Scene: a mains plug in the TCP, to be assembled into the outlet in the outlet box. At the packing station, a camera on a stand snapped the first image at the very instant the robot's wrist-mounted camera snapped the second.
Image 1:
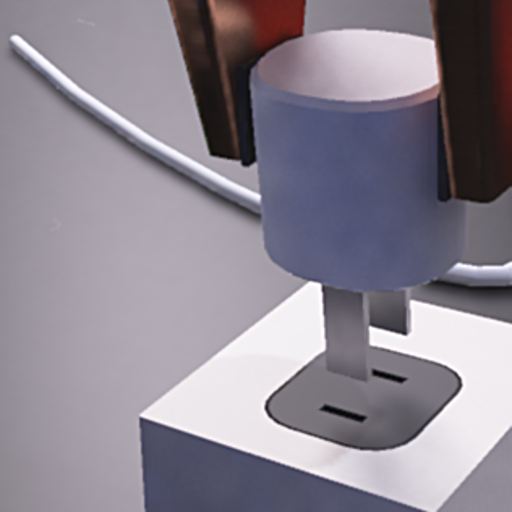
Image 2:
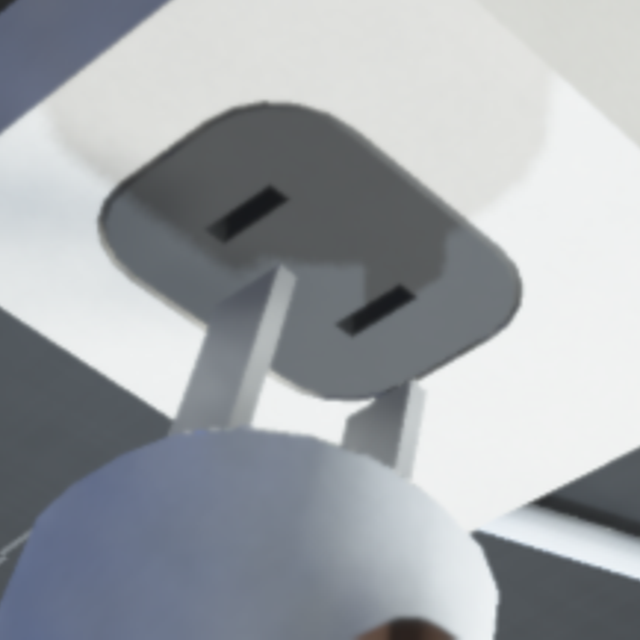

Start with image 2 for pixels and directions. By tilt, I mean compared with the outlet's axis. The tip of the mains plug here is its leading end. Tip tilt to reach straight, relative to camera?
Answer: 4° toward the camera.

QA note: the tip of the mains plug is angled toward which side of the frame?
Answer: Right

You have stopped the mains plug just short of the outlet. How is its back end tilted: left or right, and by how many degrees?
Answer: Left, 5°

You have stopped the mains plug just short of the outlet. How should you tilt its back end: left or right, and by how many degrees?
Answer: Right, 5°

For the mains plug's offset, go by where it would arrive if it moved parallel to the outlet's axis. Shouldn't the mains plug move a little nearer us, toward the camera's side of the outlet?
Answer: Yes

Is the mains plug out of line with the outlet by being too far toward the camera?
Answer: No

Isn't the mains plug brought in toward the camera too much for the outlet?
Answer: No

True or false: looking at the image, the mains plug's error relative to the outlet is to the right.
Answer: True
